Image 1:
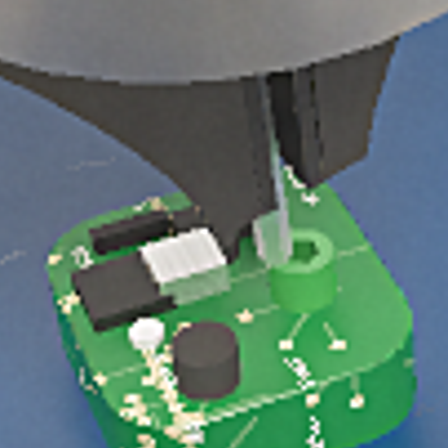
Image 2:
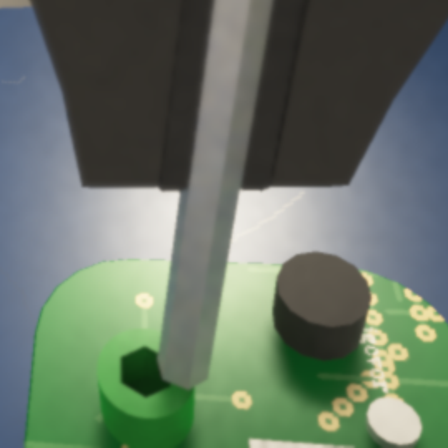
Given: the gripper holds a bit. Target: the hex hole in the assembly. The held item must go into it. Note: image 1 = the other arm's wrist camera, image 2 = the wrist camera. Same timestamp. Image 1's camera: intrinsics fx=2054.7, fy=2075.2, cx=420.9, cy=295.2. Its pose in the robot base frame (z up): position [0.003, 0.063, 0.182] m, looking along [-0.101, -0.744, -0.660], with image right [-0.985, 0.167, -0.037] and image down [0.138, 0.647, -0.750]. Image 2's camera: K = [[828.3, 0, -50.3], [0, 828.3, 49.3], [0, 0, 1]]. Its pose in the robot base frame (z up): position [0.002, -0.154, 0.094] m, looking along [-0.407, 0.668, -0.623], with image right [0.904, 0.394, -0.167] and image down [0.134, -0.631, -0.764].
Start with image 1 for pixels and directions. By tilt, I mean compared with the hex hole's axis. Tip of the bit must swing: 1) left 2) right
1

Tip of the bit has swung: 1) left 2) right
2

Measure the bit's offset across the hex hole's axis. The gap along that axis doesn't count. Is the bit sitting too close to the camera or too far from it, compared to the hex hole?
Too close

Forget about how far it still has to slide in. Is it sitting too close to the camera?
Yes

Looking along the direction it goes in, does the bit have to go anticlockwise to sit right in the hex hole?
No

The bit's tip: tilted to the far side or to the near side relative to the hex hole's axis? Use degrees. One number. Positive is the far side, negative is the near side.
15

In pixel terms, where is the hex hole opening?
[300, 251]

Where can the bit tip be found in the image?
[276, 254]

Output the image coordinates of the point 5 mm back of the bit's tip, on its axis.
[271, 229]

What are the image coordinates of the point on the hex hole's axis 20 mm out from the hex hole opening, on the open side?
[286, 109]

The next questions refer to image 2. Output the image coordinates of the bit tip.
[182, 371]

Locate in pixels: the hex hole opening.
[145, 371]

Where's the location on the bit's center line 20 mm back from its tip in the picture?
[213, 163]

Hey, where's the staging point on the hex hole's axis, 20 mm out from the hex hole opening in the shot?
[139, 214]

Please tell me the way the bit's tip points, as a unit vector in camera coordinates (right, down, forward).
[0.02, 0.89, 0.45]

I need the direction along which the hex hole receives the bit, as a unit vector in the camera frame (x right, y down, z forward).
[0.17, 0.76, 0.62]

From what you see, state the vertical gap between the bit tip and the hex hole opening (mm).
1

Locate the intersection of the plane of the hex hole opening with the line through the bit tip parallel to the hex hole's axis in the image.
[181, 374]

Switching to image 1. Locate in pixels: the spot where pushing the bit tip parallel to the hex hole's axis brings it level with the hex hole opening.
[276, 258]

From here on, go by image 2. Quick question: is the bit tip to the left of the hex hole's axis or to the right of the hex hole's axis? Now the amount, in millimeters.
3 mm right

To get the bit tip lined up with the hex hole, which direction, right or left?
Left
